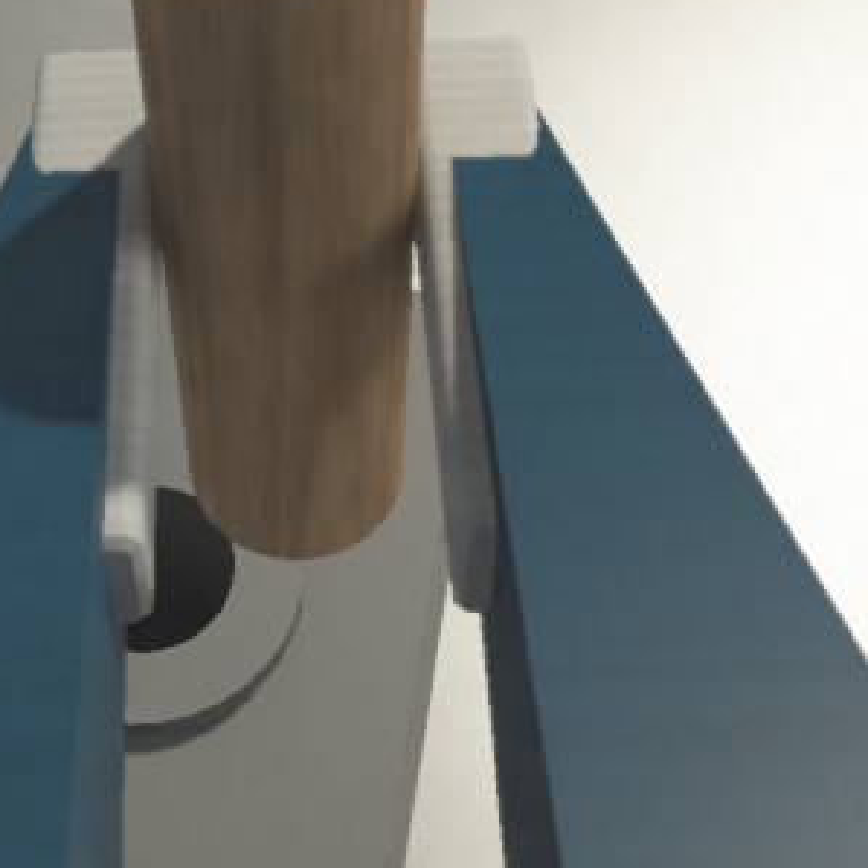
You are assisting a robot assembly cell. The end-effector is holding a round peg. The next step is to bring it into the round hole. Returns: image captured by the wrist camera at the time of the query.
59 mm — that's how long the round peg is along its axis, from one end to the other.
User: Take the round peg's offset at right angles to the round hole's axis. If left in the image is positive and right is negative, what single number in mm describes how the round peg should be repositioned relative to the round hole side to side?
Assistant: +13.0 mm
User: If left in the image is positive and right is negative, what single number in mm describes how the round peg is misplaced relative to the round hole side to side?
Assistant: -13.0 mm
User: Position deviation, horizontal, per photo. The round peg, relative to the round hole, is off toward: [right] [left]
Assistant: Right
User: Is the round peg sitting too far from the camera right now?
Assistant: No
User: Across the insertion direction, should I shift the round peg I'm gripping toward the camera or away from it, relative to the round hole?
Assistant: I should shift it away from the camera.
